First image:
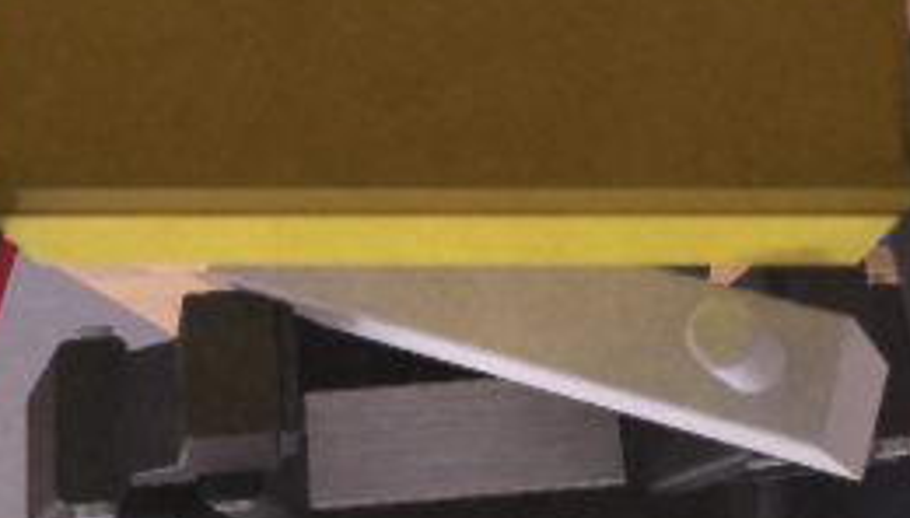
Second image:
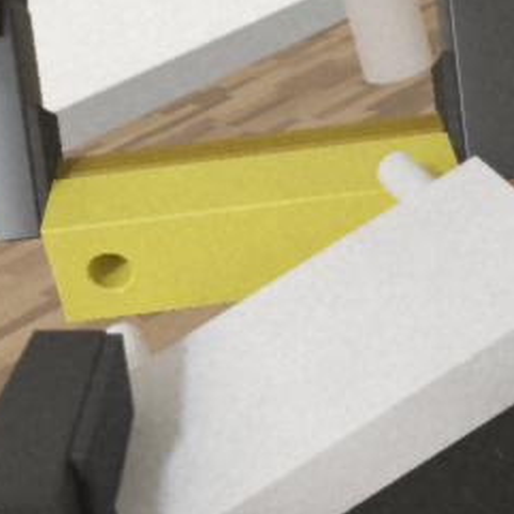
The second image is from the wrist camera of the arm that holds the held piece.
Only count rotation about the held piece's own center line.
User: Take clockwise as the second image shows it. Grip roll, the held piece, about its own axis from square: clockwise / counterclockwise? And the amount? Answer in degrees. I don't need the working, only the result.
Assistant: Counterclockwise, 23°
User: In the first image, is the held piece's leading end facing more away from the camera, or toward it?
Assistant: Toward
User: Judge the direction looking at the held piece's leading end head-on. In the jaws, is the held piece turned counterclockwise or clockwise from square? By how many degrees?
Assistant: Clockwise, 23°
